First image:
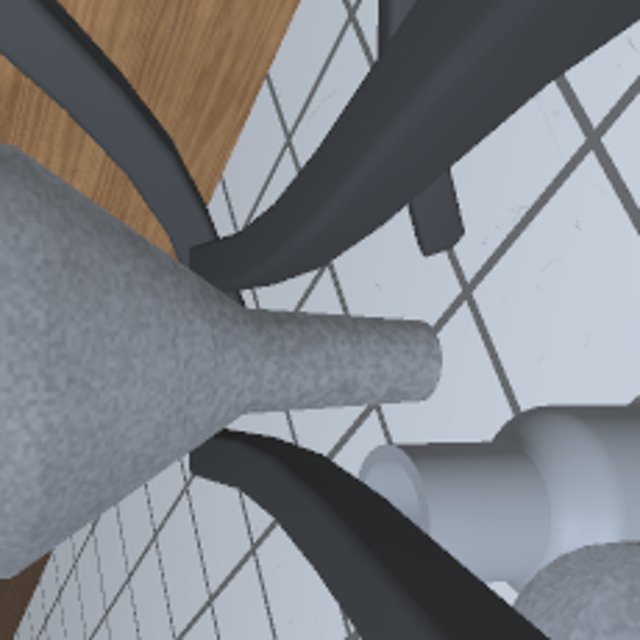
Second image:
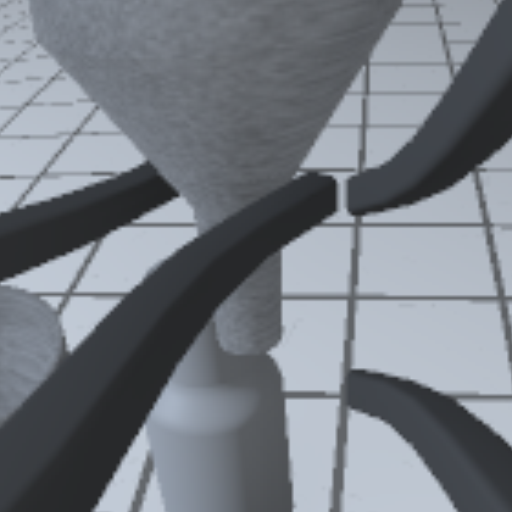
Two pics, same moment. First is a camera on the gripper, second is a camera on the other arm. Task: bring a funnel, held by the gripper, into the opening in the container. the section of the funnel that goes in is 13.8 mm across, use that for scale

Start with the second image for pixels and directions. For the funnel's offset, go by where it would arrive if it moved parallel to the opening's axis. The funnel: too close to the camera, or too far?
Too close
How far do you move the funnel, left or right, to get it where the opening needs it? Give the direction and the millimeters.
8.9 mm left
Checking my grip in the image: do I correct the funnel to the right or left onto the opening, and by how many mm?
Left, 8.9 mm
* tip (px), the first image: x=418, y=360
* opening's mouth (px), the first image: x=389, y=515
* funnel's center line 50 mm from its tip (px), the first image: x=62, y=360
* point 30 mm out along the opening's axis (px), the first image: x=194, y=525
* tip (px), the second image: x=250, y=335
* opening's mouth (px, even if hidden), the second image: x=194, y=277
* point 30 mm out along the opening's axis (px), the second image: x=174, y=134
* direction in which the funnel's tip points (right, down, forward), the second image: [0.06, 0.83, 0.55]
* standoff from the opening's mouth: 0.6 mm
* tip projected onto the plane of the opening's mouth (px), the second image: x=250, y=338
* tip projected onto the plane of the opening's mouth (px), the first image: x=422, y=360
